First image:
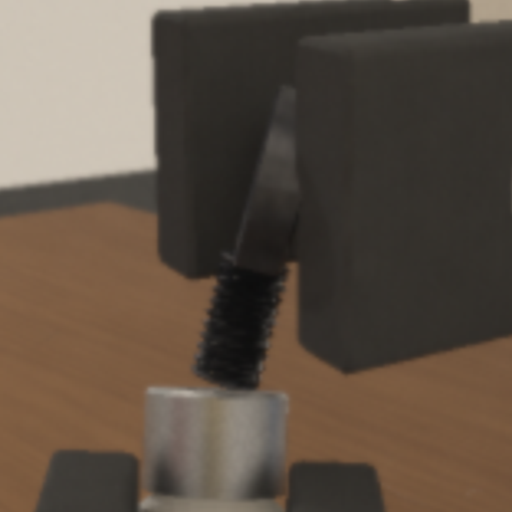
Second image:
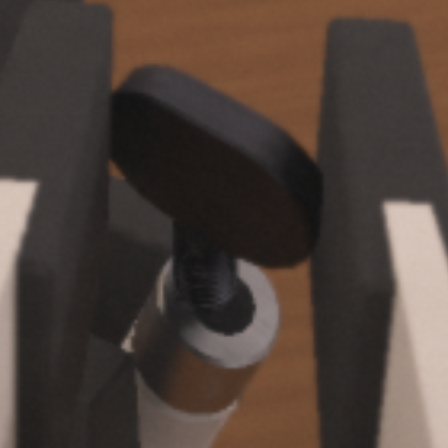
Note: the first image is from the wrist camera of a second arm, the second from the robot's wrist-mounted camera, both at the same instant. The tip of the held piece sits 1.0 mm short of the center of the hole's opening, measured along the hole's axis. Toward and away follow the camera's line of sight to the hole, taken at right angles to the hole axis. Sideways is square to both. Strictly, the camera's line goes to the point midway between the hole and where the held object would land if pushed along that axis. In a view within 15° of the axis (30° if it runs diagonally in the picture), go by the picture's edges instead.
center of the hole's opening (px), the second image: (221, 300)
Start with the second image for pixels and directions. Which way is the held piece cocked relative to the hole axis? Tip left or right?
right
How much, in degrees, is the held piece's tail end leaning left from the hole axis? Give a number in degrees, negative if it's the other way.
13.8
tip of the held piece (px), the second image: (204, 283)
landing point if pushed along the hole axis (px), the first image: (224, 391)
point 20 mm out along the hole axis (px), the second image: (303, 158)
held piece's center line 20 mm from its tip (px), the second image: (212, 143)
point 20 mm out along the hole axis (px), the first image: (227, 151)
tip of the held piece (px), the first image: (224, 379)
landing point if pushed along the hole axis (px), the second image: (200, 289)
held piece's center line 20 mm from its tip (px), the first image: (288, 141)
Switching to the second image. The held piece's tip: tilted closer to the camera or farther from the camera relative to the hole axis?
farther
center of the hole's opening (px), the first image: (217, 390)
